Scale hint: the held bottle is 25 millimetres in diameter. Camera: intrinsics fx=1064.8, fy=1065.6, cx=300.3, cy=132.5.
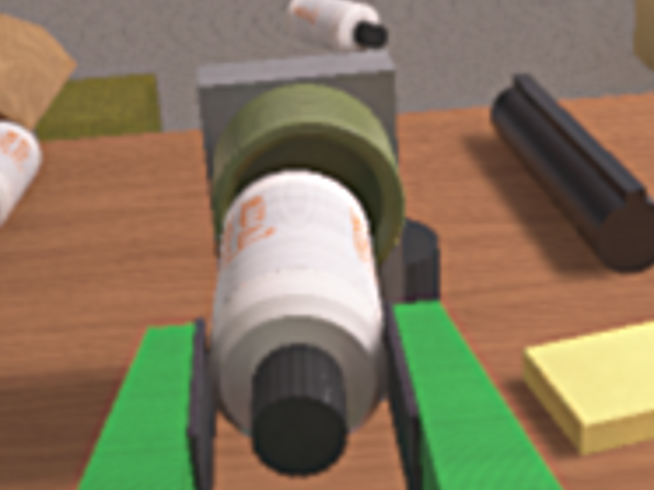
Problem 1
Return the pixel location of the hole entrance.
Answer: (308, 212)
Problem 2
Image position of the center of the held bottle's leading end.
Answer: (295, 234)
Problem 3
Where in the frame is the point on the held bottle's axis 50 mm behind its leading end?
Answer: (298, 403)
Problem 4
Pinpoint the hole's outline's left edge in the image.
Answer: (233, 221)
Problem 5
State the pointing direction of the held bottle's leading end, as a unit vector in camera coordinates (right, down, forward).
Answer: [-0.01, -0.35, 0.94]
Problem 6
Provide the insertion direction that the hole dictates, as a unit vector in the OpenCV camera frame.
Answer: [-0.05, -0.37, 0.93]
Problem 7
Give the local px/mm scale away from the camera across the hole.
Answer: 4.5
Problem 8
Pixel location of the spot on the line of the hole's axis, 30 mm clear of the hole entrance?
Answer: (318, 287)
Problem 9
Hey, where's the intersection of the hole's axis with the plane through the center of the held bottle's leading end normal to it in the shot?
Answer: (317, 275)
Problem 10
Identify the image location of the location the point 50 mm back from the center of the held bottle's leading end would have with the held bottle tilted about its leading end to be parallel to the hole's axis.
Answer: (312, 408)
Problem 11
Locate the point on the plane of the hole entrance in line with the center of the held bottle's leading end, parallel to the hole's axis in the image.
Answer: (289, 174)
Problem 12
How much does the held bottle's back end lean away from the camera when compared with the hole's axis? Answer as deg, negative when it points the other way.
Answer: -1.2
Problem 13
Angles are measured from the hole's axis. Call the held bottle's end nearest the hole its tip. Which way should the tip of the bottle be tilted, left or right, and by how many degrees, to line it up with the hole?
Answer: Left, 2.1 degrees
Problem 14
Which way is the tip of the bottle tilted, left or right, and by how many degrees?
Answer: Right, 2.1 degrees
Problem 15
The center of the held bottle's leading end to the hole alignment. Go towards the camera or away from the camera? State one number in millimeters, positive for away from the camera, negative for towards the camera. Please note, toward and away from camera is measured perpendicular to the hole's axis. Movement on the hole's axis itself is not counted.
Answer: 8.7
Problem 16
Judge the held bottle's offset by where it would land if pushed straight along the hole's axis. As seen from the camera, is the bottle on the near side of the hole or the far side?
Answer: near
